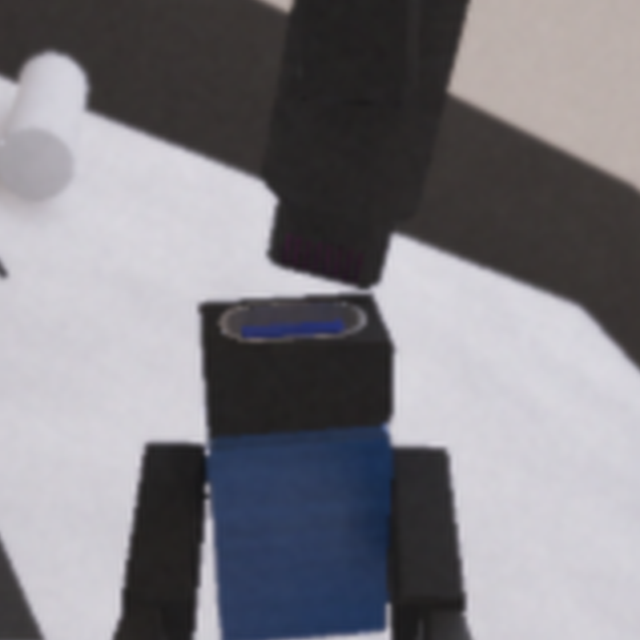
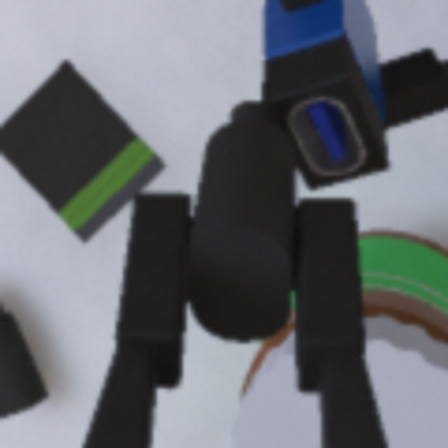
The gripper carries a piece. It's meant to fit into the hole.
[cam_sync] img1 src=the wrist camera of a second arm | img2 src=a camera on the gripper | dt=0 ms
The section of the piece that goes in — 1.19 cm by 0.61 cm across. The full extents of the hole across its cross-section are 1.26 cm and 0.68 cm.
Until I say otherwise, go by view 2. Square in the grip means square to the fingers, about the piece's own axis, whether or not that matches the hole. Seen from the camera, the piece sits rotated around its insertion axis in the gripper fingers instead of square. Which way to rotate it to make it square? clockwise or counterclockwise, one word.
clockwise
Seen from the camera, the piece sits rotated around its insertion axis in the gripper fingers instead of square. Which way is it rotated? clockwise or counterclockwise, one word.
counterclockwise
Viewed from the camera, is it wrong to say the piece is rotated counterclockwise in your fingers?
No
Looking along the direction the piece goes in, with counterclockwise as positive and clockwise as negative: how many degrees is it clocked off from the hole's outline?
-19.2°
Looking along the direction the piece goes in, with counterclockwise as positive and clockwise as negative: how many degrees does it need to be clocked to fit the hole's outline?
19.2°
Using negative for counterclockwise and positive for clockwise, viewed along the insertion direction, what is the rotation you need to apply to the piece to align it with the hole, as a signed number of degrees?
-19.2°
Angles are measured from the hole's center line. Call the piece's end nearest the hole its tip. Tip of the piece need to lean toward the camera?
Yes
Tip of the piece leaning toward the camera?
No
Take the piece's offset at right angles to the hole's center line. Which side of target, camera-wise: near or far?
Near.
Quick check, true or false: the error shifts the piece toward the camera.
True
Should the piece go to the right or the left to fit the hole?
It should go to the right.
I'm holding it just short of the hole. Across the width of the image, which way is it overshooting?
To the left.
